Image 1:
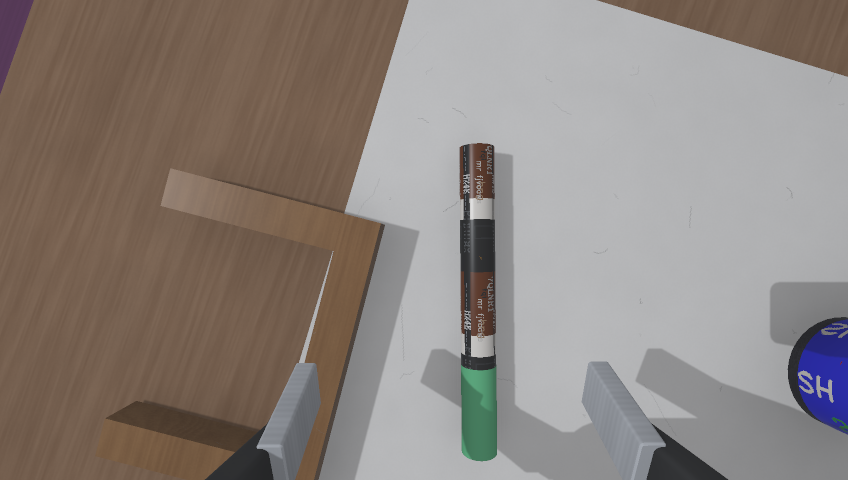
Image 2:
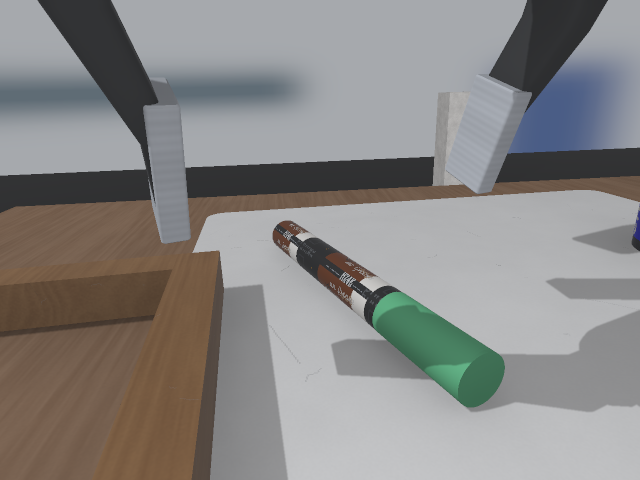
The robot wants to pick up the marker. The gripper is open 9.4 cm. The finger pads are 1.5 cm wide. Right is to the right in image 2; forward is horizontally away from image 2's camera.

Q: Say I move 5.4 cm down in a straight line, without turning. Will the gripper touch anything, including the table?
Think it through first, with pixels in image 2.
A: Path of the gripper's tip: (341, 198) to (343, 350)
Height above the table: 4.9 cm to -0.6 cm
After 2.8 cm, a finger hits the U-shaped part at (200, 337).
Answer: Yes.
